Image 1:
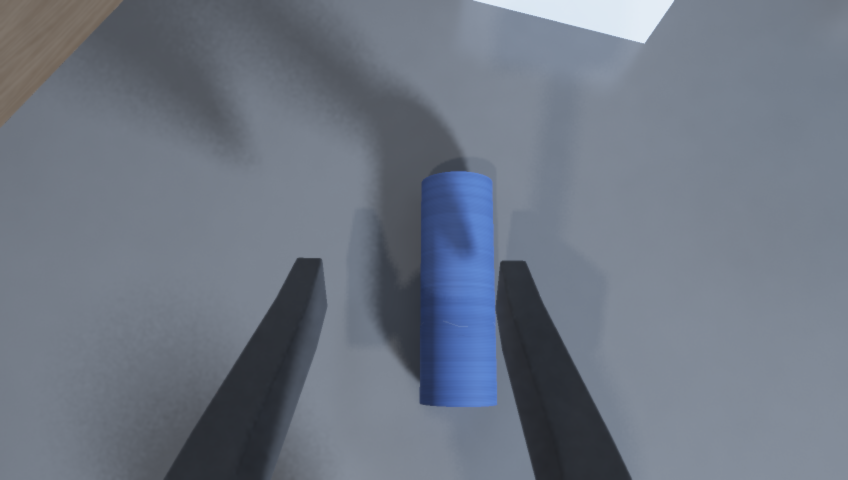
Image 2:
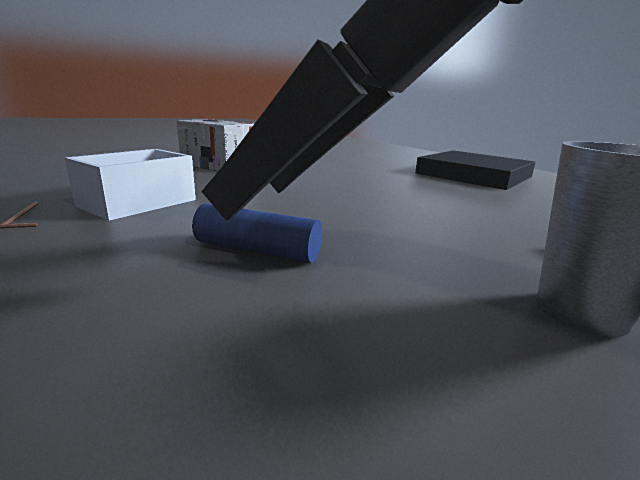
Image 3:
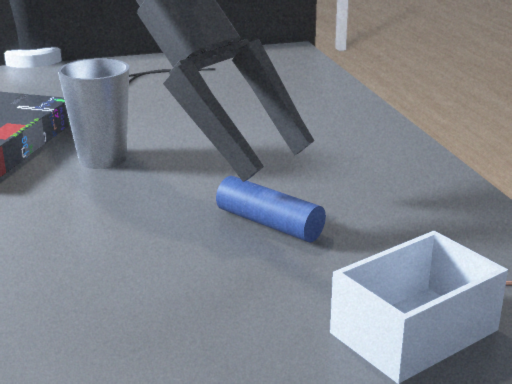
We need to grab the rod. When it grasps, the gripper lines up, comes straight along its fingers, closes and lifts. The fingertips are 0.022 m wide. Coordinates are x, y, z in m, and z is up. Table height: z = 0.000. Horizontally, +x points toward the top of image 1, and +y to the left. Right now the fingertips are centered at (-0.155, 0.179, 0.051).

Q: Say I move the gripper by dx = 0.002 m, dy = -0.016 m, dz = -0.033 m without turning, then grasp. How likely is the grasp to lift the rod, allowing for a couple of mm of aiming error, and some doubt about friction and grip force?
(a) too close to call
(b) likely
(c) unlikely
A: b

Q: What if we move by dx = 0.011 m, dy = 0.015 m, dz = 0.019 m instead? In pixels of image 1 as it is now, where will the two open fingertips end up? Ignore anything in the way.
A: (270, 242) and (459, 245)

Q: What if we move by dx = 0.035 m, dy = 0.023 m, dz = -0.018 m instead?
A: (280, 204) and (432, 206)
